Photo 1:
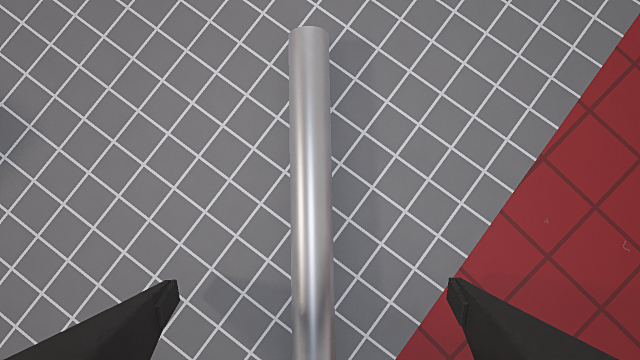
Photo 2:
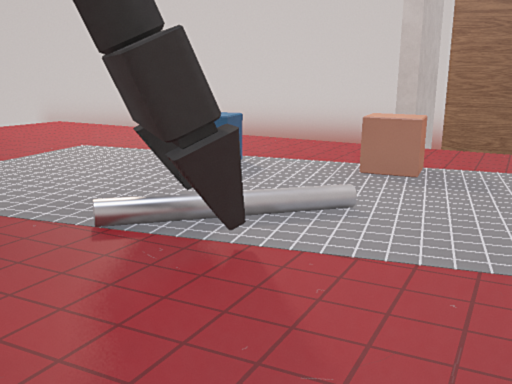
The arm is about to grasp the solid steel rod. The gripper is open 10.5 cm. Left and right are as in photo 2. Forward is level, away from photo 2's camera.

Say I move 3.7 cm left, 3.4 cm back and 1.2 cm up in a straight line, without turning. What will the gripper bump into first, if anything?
Nothing
